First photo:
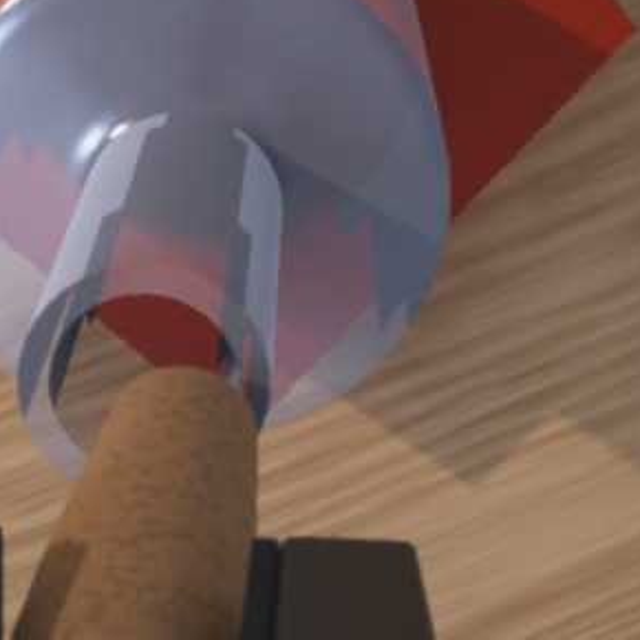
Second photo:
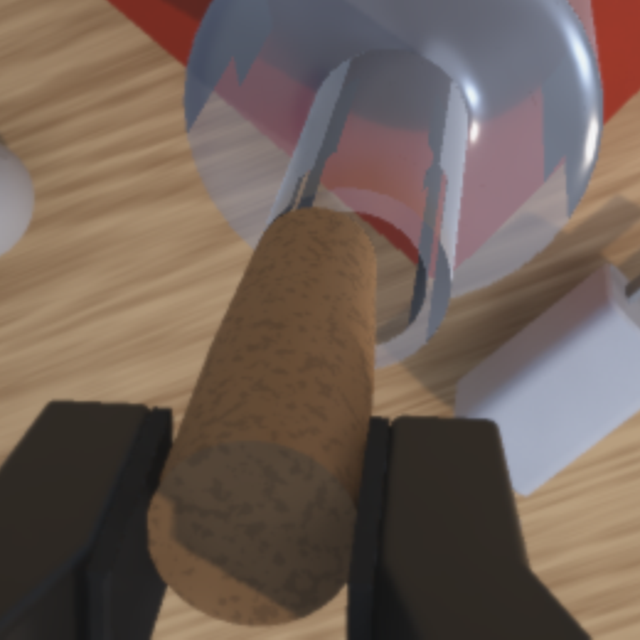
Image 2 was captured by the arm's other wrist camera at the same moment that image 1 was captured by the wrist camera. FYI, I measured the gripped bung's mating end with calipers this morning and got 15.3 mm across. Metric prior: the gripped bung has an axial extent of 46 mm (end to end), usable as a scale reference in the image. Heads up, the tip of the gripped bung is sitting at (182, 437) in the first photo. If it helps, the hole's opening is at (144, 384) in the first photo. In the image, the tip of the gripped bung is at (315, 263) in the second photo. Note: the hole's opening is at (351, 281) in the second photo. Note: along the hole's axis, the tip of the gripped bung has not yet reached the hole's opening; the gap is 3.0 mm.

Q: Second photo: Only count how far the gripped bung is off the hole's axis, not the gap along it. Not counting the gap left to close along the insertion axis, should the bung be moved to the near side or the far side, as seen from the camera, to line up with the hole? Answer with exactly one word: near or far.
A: far
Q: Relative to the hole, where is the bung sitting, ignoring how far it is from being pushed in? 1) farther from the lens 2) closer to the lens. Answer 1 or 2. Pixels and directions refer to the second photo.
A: 2
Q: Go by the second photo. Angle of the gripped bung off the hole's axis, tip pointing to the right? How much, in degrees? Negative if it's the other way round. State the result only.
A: -1.8
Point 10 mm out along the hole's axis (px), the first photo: (132, 435)
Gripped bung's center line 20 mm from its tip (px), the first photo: (154, 555)
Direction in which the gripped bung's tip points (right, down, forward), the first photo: [0.02, -0.20, 0.98]
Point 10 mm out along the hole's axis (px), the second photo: (340, 326)
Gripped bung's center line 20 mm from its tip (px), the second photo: (293, 360)
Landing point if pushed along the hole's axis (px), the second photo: (319, 250)
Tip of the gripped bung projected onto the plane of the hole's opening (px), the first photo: (184, 422)
